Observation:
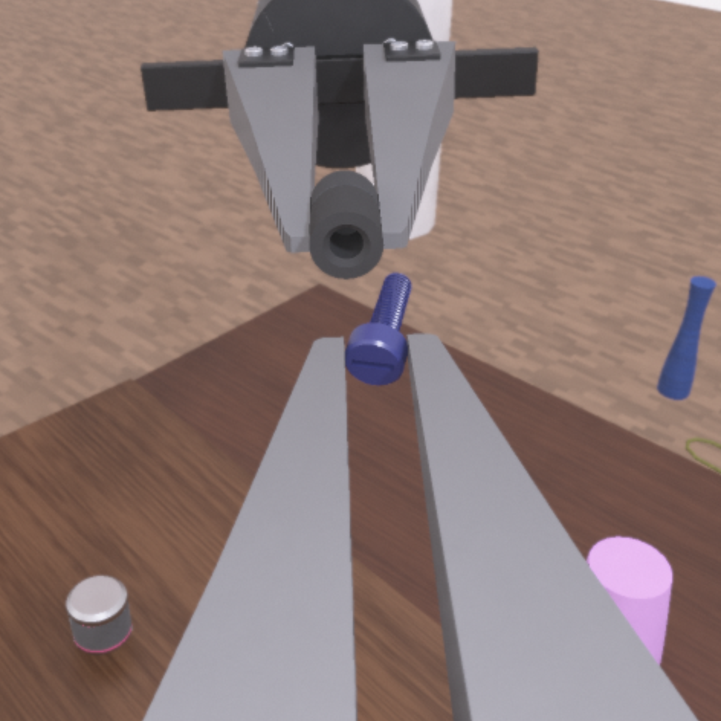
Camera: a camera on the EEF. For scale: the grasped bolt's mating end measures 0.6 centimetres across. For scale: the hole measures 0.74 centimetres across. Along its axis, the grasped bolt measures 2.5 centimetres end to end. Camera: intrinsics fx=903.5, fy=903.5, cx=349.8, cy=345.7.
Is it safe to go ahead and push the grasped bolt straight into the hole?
Not yet. Swing the grasped bolt's tail end 15° right and 9° to the near side, pivoting on its leading end. Shift the grasped bolt 9.9 mm left and 3.8 mm to the near side. Then push it straight in.
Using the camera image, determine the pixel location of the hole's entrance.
[346, 246]
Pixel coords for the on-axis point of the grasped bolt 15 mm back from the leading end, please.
[383, 331]
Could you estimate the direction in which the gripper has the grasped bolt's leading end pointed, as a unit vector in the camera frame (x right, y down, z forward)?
[0.23, -0.66, 0.72]
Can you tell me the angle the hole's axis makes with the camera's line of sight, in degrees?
26
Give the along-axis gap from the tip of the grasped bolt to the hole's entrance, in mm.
11.6
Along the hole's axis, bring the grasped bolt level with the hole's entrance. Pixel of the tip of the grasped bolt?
[394, 257]
